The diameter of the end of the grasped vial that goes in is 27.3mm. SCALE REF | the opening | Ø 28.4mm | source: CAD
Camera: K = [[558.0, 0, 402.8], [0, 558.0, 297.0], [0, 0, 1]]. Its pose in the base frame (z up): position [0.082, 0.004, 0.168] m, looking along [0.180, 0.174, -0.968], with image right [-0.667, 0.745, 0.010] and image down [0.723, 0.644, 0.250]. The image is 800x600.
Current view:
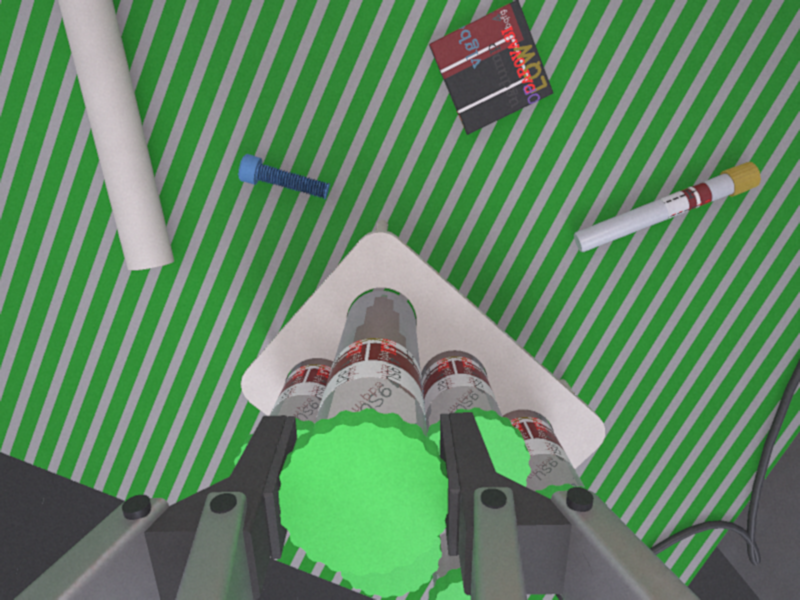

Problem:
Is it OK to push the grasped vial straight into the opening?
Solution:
Yes. It's lined up and straight, so push it straight in.

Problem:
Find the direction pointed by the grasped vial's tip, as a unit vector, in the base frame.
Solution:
[0.00, 0.00, -1.00]

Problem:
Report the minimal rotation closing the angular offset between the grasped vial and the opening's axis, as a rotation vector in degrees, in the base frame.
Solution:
[0, 0, 0]

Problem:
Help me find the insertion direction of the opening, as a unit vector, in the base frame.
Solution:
[0.00, 0.00, -1.00]
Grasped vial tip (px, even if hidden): (381, 323)
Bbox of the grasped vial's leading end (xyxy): [350, 293, 411, 352]
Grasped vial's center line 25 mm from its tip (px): (379, 344)
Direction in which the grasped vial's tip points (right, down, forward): [-0.01, -0.25, 0.97]
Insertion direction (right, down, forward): [-0.01, -0.25, 0.97]
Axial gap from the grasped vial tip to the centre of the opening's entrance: 2.1 mm
